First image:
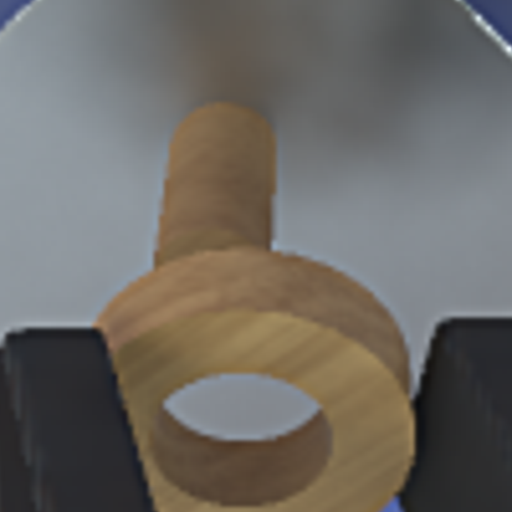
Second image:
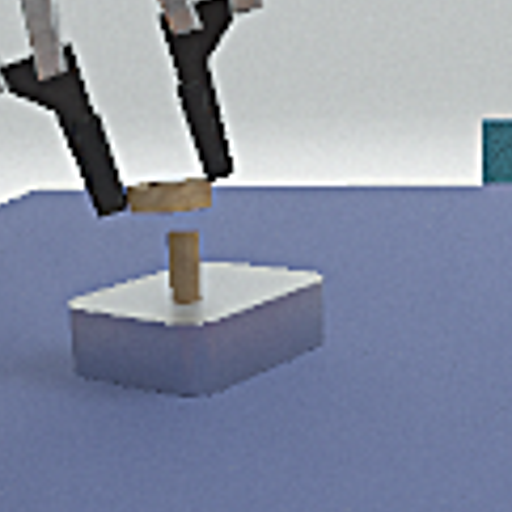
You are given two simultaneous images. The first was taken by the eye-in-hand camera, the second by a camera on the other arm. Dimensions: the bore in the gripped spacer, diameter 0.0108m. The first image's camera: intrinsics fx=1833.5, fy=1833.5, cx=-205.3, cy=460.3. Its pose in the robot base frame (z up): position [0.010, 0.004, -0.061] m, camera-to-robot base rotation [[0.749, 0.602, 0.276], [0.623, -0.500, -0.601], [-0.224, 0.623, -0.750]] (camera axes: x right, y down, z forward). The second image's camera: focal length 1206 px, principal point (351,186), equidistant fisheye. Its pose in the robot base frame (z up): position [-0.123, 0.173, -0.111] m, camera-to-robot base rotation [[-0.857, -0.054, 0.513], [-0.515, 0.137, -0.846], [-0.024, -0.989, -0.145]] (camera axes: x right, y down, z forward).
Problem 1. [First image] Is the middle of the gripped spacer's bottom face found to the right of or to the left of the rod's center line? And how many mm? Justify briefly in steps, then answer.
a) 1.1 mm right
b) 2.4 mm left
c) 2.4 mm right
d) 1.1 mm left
Leading end at (242,376), rod at (210,278)
Gap along the axis ≈ 5.2 mm
Pushed straight on, it lands at (245,329)
Its miss has a component of 38.9 px to the right
Scale that way ≈ 15.94 px/mm
Offset = 38.9 / 15.94 = 2.4 mm
Answer: c
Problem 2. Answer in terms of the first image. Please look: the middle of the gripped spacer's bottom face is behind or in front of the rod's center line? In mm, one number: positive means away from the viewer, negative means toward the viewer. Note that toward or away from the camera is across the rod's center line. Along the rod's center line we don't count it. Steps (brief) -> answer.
The first image: leading end at (242,376), rod at (210,278)
The second image: leading end at (170,208), rod at (183,232)
Let g be the gap along the axis, d the offset away from the first image's camera, and s the offset to the right in the first image
s ≈ 2.4 mm
In the first image it looks 5.9 mm out along the axis: 0.55 g + 0.84 d - 0.02 s = 5.9
In the second image it looks 5.8 mm out along the axis: 0.98 g + 0.18 d - 0.02 s = 5.8
Solving: g = 5.3 mm, d = 3.6 mm
Answer: 3.6
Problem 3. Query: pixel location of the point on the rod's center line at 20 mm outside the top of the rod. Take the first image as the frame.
(191,475)
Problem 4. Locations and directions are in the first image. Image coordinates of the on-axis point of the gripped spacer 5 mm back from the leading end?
(240,429)
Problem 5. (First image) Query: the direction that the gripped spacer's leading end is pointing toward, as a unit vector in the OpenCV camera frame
[0.20, -0.67, 0.71]
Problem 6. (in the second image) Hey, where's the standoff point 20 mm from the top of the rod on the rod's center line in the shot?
(179,148)
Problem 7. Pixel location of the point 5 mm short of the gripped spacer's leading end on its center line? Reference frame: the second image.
(168,187)
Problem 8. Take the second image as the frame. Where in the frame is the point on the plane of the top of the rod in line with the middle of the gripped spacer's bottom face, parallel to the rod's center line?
(171,230)
